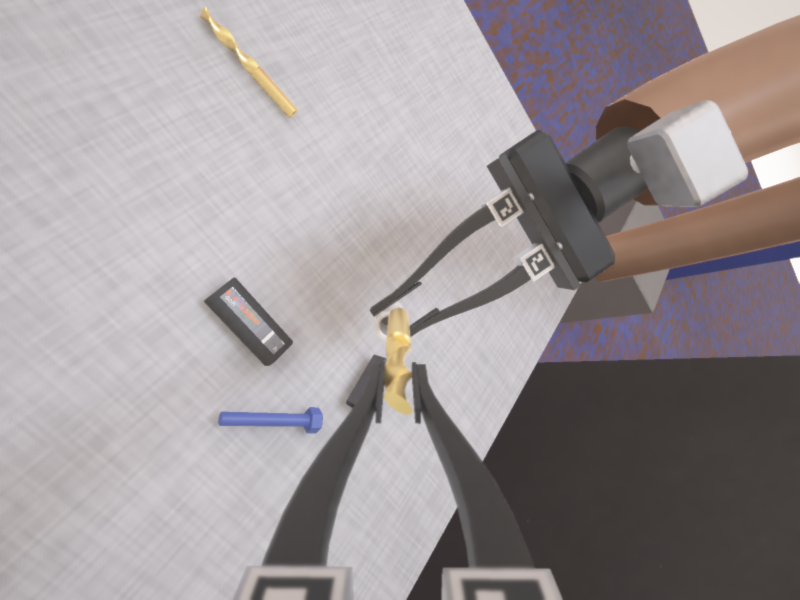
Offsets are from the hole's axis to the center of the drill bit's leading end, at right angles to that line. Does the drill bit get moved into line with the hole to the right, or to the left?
left

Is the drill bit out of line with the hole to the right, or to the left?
right

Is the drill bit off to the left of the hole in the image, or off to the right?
It's off to the right.

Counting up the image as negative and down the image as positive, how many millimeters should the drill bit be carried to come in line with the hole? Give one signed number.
+7 mm

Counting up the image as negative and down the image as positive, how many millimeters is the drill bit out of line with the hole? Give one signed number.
-7 mm

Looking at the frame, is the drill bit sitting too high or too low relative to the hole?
Too high

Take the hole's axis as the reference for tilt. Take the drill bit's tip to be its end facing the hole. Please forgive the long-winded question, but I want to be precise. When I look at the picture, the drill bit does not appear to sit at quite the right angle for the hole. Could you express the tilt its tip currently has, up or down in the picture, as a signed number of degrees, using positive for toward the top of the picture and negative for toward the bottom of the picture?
+3°

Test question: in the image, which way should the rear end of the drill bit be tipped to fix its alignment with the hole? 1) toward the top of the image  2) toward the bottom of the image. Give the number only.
1

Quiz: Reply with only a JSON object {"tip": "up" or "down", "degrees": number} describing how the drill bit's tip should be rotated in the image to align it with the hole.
{"tip": "down", "degrees": 3}
